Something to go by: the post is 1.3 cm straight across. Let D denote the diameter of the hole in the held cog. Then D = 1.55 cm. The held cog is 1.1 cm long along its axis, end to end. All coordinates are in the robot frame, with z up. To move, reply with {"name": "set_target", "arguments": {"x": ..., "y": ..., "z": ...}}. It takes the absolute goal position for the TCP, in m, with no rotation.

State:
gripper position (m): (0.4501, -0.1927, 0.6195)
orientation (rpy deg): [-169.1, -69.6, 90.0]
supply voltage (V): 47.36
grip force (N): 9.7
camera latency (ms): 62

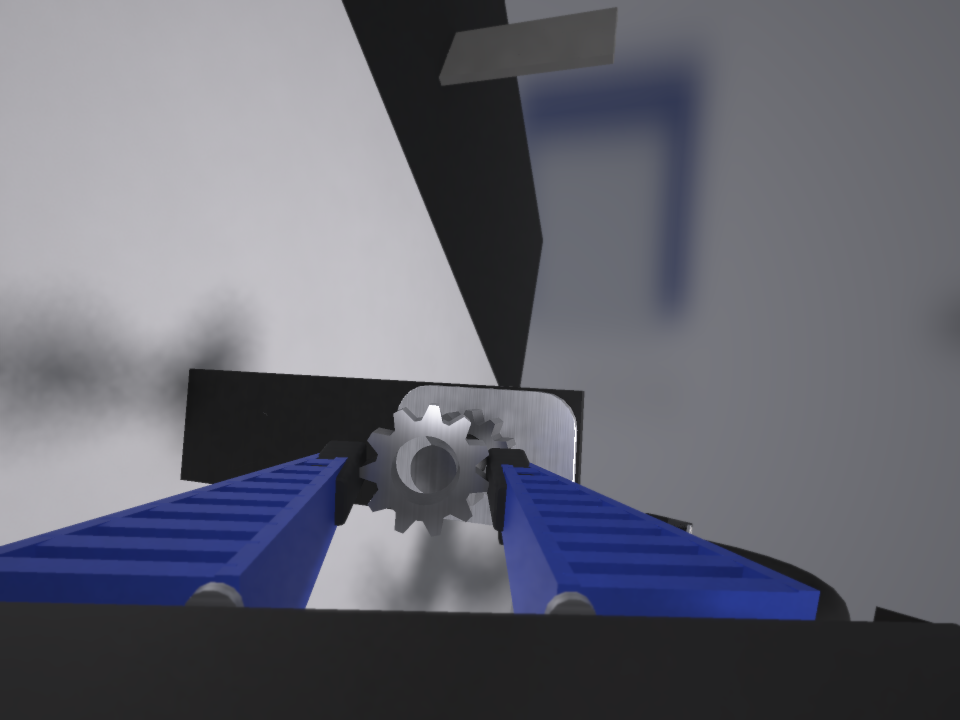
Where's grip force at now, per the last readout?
9.7 N
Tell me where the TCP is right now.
(0.4501, -0.1927, 0.6195)
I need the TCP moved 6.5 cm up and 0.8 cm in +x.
{"name": "set_target", "arguments": {"x": 0.4581, "y": -0.1927, "z": 0.6845}}
